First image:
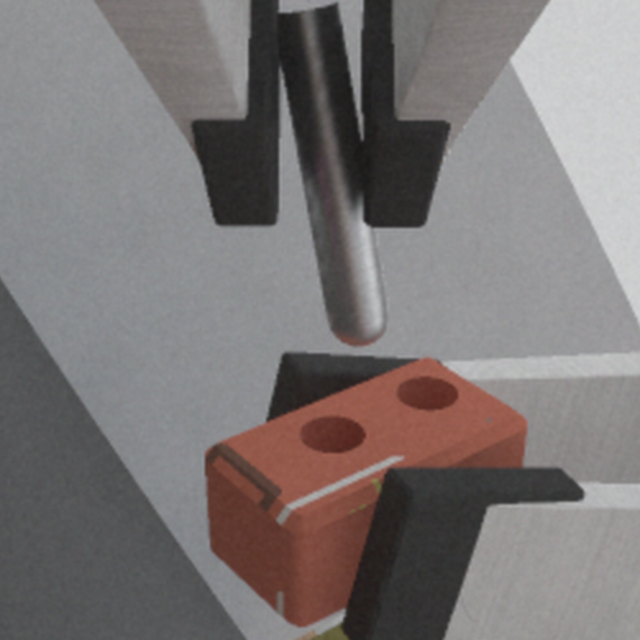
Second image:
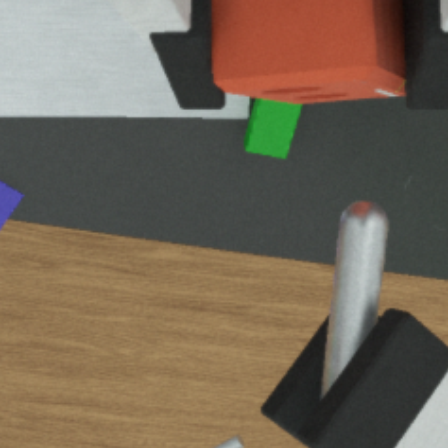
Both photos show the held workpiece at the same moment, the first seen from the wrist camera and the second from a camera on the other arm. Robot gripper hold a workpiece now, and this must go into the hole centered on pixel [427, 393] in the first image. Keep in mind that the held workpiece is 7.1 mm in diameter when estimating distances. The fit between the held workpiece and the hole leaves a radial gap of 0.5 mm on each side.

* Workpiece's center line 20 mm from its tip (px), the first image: (334, 176)
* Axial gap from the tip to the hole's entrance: 15.6 mm
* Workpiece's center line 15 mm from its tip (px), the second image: (355, 301)
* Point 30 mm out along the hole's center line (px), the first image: (439, 179)
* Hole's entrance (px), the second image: (293, 90)
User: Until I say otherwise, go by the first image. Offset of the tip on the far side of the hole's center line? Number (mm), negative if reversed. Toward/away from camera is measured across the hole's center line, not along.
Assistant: -14.5
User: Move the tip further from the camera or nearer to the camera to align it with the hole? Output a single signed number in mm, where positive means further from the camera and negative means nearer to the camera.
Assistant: 14.5
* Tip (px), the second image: (366, 201)
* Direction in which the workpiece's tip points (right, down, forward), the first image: [0.17, 0.91, 0.39]
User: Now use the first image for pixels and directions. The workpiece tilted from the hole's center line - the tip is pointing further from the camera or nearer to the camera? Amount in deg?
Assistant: 5.8 degrees nearer
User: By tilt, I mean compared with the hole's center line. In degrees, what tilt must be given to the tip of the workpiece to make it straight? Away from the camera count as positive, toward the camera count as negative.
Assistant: +5.8°
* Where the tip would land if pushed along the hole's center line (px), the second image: (359, 93)
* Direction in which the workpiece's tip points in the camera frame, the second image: [0.10, -0.98, -0.18]
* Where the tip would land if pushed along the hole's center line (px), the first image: (360, 455)
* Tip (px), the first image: (363, 343)
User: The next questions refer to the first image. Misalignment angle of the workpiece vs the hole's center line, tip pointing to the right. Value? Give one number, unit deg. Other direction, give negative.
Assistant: 10.3
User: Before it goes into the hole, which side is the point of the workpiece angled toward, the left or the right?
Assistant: It's angled toward the right.
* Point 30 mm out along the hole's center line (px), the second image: (309, 322)
